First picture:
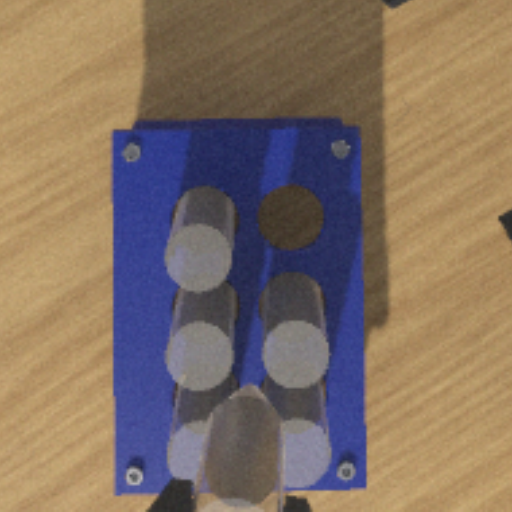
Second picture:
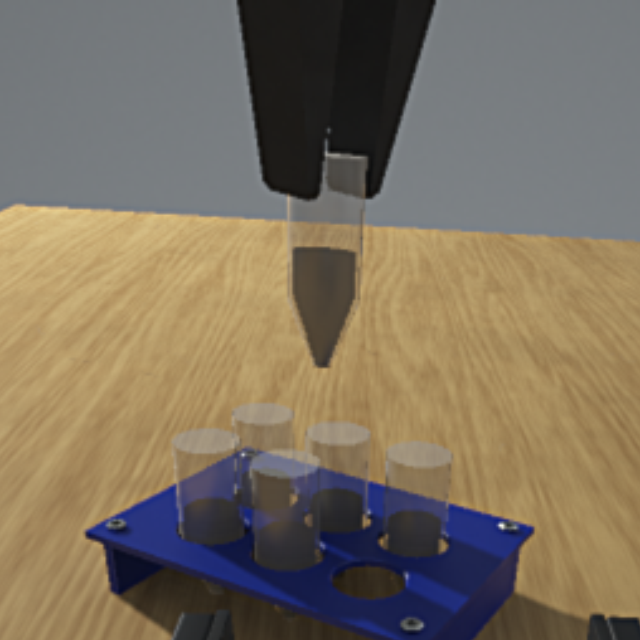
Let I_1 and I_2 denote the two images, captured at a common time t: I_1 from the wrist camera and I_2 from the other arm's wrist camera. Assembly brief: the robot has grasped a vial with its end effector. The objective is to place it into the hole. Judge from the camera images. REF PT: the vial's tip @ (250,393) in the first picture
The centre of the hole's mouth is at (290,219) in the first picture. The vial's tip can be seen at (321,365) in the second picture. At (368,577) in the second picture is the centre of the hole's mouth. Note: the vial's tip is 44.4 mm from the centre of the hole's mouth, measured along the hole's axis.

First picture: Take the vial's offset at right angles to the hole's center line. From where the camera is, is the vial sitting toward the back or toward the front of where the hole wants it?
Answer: back
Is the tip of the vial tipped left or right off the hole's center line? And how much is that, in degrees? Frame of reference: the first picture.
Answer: right, 3 degrees
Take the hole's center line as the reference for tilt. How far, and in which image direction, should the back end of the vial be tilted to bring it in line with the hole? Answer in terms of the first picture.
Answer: 3° to the right
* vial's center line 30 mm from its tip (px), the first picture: (238,492)
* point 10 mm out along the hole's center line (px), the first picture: (292,233)
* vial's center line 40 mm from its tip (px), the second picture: (326,169)
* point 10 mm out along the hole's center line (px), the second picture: (370,540)
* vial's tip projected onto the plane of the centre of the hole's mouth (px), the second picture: (321,537)
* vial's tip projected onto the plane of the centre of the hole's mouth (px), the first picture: (251,296)
